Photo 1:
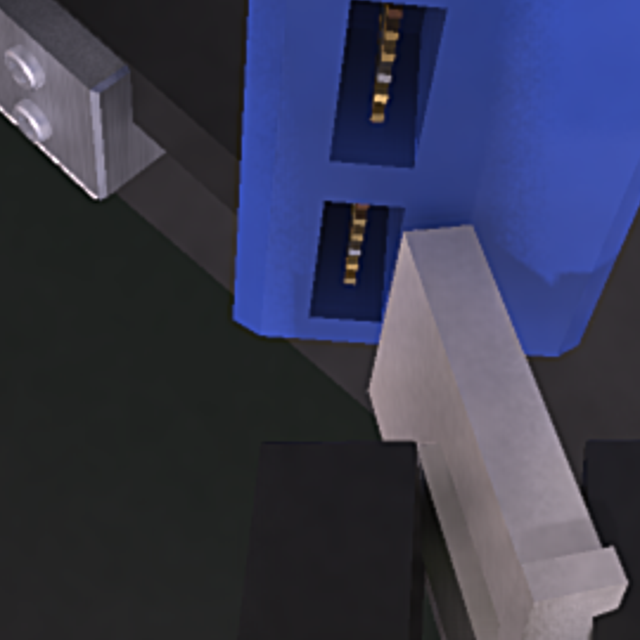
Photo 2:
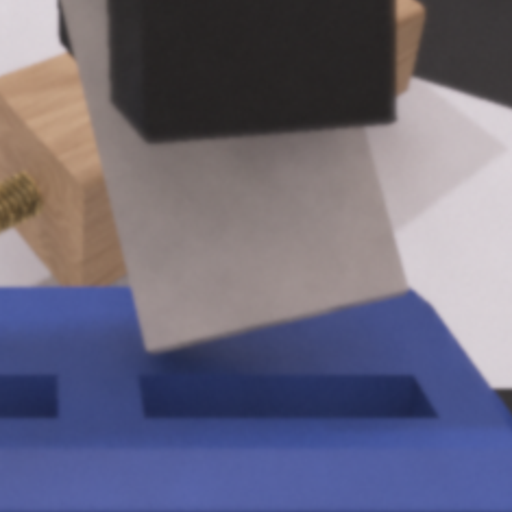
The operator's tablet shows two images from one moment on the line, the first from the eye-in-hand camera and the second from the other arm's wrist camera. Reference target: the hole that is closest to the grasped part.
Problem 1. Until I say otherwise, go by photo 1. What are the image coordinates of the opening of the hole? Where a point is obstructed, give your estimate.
(354, 265)
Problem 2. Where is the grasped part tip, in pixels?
(417, 307)
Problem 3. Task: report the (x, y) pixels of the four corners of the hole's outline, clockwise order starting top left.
(323, 200), (405, 207), (381, 322), (308, 317)
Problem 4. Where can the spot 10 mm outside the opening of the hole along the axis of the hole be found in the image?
(342, 412)
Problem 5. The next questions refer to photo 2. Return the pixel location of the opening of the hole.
(283, 395)
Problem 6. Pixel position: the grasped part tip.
(276, 319)
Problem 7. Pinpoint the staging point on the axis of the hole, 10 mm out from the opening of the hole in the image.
(287, 218)
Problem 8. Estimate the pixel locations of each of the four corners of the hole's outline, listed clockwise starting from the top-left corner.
(137, 375), (413, 375), (439, 417), (144, 417)
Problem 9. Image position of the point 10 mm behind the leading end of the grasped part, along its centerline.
(231, 148)
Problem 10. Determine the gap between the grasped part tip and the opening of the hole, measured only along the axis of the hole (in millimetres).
2
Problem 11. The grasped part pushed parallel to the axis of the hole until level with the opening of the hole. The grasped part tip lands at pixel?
(275, 361)
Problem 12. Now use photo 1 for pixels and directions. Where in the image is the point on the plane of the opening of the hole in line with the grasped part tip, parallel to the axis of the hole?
(419, 272)
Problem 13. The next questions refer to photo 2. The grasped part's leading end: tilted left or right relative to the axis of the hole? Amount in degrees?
16 degrees right
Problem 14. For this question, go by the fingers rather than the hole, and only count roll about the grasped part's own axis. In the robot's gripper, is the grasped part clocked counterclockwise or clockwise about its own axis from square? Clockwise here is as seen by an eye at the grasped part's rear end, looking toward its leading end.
clockwise
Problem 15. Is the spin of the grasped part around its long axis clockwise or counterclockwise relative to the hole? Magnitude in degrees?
4 degrees clockwise
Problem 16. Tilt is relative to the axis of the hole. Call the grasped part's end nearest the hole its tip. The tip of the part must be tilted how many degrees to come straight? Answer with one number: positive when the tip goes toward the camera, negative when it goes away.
-14°
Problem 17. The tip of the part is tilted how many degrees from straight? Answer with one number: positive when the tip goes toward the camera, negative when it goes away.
+14°
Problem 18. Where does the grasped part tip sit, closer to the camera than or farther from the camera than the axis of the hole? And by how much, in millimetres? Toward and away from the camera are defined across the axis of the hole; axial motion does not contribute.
4 mm farther
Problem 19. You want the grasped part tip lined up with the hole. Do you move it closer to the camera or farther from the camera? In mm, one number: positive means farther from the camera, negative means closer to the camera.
-4
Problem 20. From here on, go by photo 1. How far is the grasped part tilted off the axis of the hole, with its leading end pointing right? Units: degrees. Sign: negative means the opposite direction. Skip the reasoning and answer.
-17
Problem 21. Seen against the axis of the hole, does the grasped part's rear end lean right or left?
right
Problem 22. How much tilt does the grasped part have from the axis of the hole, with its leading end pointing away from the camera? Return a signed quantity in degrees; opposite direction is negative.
13
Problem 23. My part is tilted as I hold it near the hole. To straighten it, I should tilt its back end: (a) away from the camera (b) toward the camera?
a
